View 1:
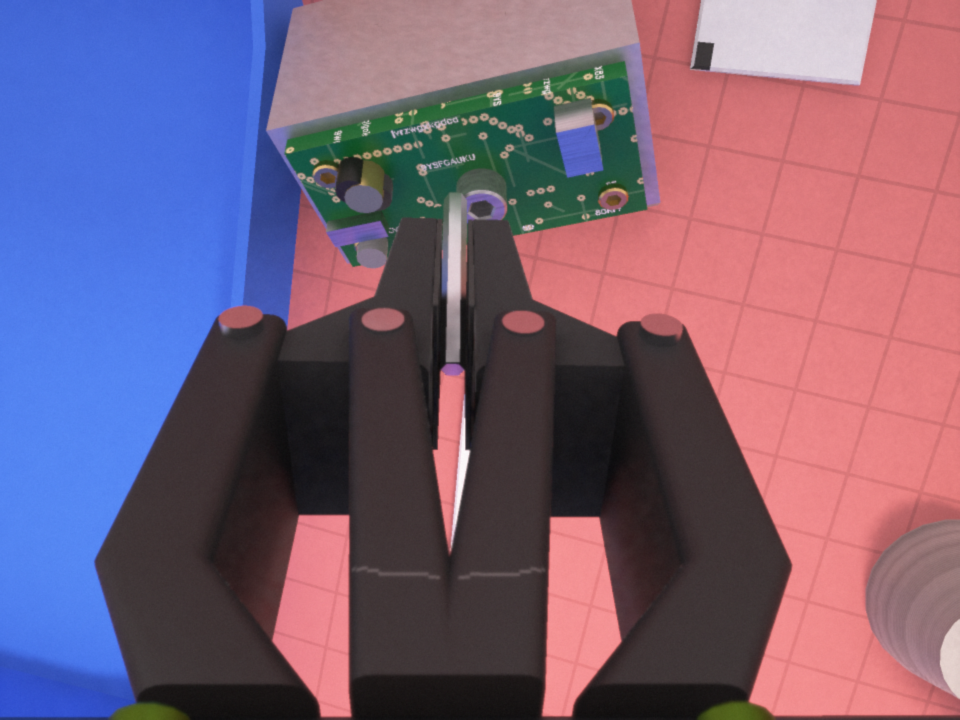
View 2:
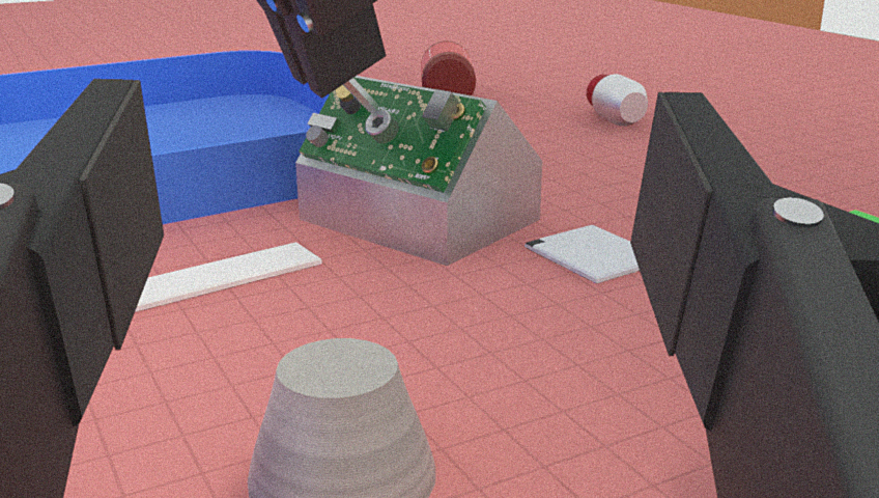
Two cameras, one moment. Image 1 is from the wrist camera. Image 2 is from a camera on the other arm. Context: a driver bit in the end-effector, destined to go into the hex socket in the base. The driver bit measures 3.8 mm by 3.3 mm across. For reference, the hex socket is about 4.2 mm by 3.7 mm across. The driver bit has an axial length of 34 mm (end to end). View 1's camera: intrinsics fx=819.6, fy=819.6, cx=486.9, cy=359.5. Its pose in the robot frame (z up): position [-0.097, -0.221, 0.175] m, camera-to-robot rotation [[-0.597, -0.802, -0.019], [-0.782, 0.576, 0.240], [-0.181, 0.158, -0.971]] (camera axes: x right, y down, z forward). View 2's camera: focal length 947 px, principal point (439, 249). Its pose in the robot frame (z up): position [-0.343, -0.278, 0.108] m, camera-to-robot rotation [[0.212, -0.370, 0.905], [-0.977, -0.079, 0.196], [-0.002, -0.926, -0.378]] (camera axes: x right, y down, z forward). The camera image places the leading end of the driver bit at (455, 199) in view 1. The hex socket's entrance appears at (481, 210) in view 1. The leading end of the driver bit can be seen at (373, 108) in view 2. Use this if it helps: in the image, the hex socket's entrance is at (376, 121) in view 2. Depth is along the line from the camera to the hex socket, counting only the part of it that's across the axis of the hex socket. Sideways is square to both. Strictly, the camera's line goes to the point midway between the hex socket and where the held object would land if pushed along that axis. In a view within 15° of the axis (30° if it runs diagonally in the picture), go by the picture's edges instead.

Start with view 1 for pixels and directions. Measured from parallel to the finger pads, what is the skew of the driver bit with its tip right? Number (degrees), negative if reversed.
0
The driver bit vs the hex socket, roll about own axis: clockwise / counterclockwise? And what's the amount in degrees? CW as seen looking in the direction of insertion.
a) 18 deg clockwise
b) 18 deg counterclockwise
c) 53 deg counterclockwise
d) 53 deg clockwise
a
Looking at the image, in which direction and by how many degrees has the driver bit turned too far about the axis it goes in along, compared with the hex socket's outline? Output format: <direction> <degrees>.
clockwise 18
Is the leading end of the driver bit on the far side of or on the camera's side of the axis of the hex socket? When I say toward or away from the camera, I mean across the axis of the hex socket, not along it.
Camera's side
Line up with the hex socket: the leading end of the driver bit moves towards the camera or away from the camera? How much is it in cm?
Away, 0.27 cm
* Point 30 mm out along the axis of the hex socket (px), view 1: (483, 355)
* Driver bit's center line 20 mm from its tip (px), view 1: (453, 292)
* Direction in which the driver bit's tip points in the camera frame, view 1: [-0.01, -0.82, 0.57]
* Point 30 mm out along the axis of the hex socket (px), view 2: (320, 63)
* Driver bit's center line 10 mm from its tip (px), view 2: (356, 90)
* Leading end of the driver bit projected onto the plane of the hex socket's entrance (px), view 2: (374, 108)
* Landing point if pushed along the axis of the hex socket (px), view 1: (455, 198)
